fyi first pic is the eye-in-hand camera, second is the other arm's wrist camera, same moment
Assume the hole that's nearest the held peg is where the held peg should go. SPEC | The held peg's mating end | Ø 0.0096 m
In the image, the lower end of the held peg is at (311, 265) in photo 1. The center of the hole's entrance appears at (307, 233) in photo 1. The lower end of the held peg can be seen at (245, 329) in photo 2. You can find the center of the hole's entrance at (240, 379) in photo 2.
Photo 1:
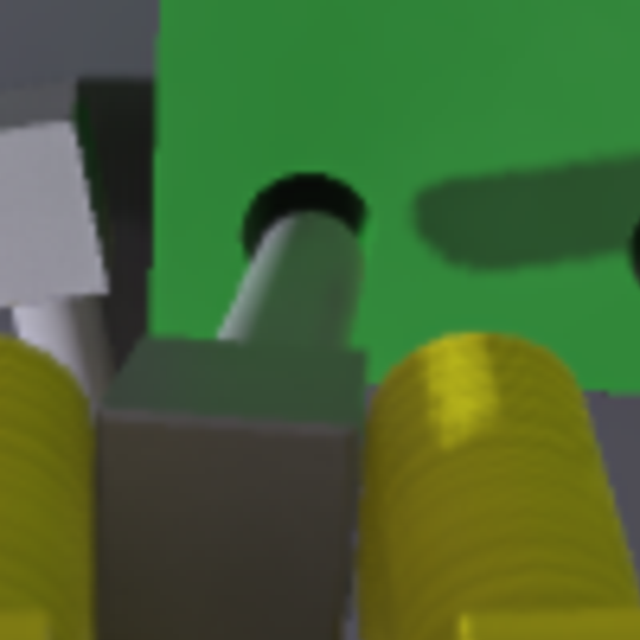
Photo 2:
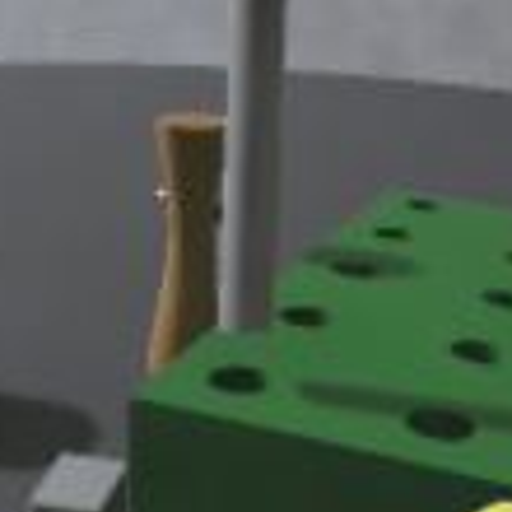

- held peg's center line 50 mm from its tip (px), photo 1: (268, 394)
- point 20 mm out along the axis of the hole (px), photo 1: (314, 327)
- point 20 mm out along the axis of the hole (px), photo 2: (246, 273)
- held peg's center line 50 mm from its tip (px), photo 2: (257, 45)
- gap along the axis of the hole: 9.3 mm
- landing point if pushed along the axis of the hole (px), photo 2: (242, 377)
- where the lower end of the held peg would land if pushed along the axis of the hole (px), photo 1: (308, 224)
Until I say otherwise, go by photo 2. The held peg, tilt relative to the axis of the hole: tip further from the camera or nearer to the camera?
nearer
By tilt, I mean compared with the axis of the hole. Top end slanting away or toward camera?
away
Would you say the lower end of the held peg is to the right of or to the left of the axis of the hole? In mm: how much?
right, 0.4 mm
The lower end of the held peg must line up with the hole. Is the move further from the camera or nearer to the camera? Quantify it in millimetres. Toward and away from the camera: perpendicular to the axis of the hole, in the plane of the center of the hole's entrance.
nearer, 0.9 mm
